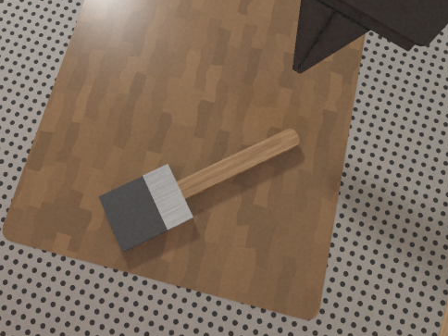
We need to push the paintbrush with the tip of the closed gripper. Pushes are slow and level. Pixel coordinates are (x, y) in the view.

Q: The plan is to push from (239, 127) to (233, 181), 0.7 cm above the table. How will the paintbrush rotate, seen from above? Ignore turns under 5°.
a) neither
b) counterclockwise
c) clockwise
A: c
